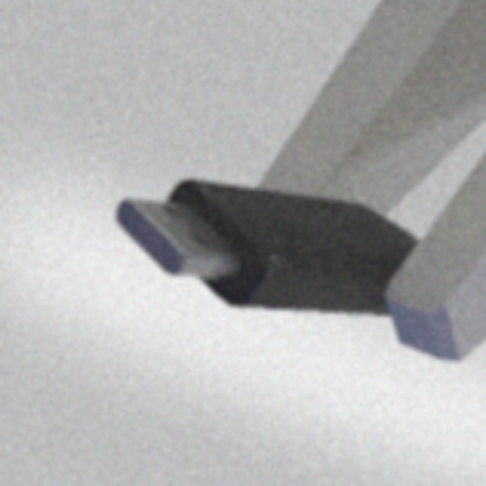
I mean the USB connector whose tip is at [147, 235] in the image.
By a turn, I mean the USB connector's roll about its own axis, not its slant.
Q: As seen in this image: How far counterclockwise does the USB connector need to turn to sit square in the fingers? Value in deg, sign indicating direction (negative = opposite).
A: +18.5
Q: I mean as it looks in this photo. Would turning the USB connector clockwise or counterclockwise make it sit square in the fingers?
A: counterclockwise
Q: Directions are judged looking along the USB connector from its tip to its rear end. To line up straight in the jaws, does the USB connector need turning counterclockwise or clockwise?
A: counterclockwise
